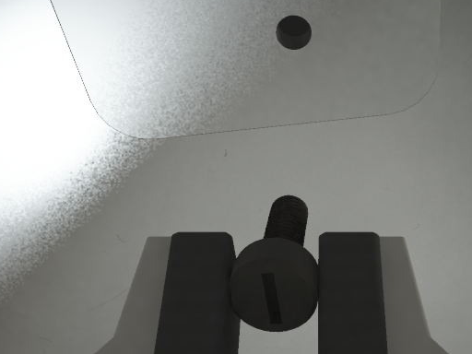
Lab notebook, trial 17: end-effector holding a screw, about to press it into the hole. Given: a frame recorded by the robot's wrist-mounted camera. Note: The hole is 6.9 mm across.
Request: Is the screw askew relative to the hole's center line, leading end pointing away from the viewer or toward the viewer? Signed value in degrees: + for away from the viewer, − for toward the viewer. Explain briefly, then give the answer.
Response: If it were straight, the screw would be seen about 39° from end-on
It's seen about 29° from end-on
Its rear end leans 39 - 29 = 10° toward the viewer, so its leading end points away from the viewer
Final answer: 10
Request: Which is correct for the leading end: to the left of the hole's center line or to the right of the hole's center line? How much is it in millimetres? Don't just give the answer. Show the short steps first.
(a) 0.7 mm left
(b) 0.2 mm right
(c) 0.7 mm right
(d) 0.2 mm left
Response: Leading end at (289, 211), hole at (293, 32)
Gap along the axis ≈ 42.2 mm
Pushed straight in, it lands at (295, 80)
Its miss has a component of 3.5 px to the right
Scale that way ≈ 5.05 px/mm
Offset = 3.5 / 5.05 = 0.7 mm
Final answer: c
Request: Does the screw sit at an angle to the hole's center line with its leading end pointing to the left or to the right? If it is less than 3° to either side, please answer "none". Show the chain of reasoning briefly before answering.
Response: Leading end at (289, 211)
20 mm back along its center line: (274, 285)
If it were straight, that would be at (285, 307)
The difference has a component of 11.6 px to the left
At about 7.72 px/mm, that's 11.6 / 7.72 = 1.5 mm
Its rear end leans asin(1.5 / 20) = 4° that way, so its leading end points to the right
Final answer: right
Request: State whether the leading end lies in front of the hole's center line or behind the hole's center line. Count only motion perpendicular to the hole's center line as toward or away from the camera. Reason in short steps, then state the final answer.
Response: Leading end at (289, 211), hole at (293, 32)
Gap along the axis ≈ 42.2 mm
Pushed straight in, it lands at (295, 80)
Its miss has a component of 47.6 px away from the viewer
Scale that way ≈ 4.73 px/mm
Offset = 47.6 / 4.73 = 10.1 mm
Final answer: behind
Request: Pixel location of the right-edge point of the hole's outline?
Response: (311, 33)
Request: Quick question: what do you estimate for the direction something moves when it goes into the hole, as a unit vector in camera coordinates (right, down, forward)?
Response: [0.00, -0.67, 0.74]
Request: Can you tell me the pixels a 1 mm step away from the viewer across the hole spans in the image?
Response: 5.0
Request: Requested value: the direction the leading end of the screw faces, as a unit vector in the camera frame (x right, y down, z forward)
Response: [0.06, -0.52, 0.85]
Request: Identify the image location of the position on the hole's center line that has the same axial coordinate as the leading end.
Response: (287, 156)
